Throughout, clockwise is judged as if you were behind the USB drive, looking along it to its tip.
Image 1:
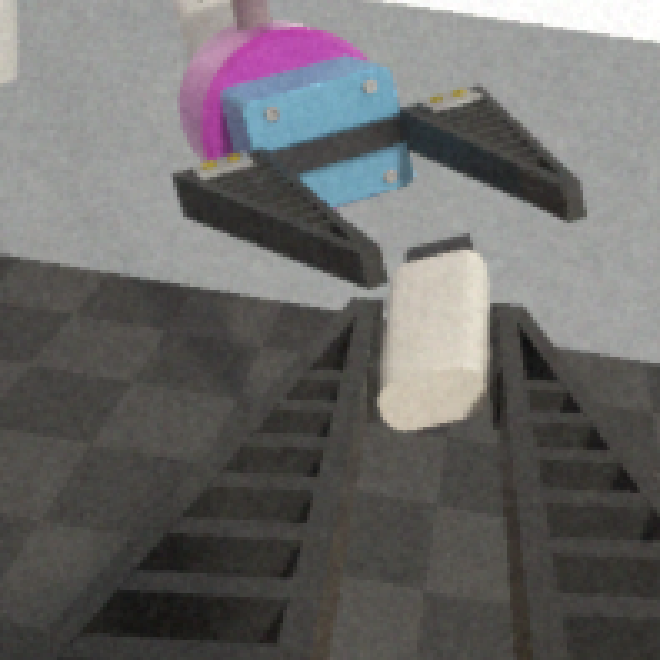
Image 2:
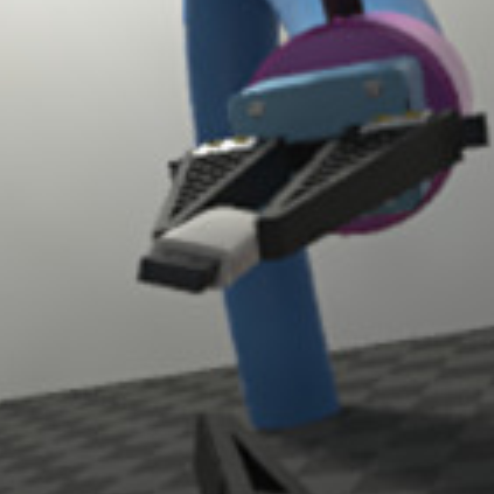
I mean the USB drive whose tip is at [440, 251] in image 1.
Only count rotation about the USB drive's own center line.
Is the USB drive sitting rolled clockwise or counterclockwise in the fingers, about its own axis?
counterclockwise

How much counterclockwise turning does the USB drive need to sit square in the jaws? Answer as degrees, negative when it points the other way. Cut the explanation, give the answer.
-18
